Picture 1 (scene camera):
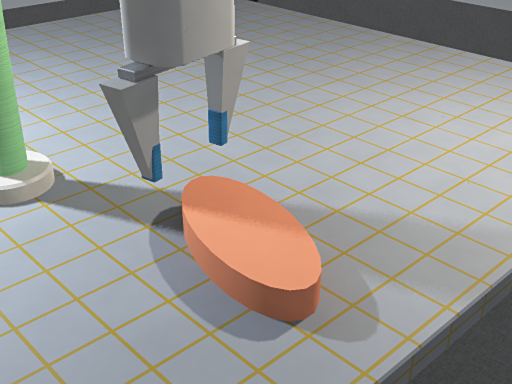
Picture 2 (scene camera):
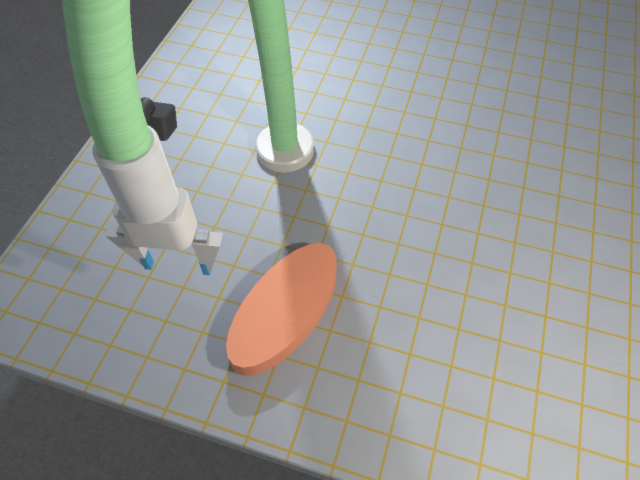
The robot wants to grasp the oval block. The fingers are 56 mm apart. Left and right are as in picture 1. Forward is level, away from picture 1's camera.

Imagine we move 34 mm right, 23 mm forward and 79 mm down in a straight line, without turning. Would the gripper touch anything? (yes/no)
no
